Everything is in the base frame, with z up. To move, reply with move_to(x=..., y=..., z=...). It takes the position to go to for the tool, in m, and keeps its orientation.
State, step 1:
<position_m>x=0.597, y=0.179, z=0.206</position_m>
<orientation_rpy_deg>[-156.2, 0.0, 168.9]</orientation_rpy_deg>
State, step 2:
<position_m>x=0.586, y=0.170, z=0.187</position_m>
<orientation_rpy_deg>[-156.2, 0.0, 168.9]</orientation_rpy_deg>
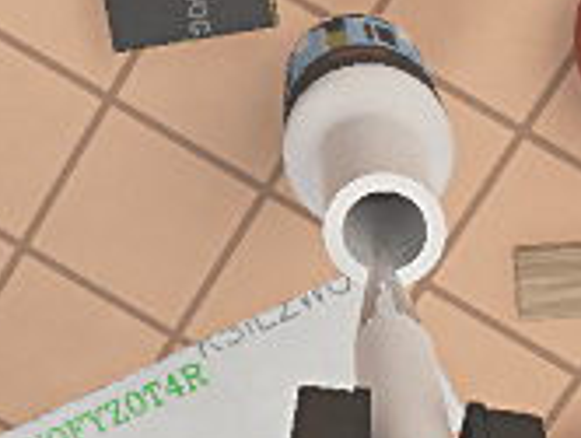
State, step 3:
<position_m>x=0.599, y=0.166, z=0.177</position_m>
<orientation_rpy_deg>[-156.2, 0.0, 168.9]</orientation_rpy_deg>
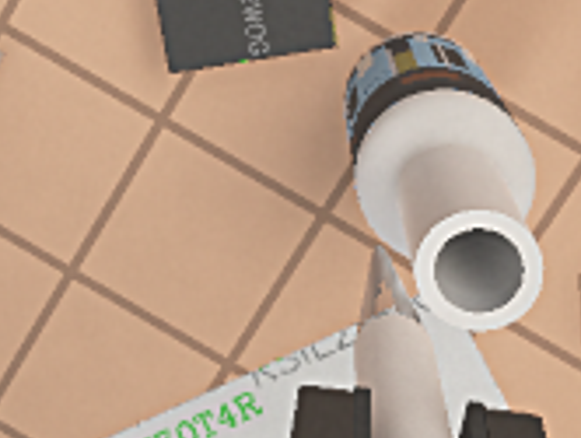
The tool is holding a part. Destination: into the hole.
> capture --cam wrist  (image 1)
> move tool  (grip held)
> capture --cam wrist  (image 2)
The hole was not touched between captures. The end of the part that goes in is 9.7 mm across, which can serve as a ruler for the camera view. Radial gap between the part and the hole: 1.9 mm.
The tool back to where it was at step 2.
move_to(x=0.586, y=0.170, z=0.187)
